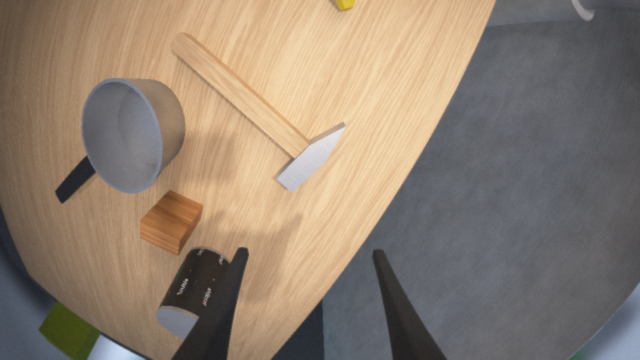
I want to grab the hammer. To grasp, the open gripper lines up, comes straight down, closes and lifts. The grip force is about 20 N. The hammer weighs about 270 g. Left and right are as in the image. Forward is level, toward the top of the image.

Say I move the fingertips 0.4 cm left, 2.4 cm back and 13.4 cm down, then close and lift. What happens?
It slips out as the fingers close.
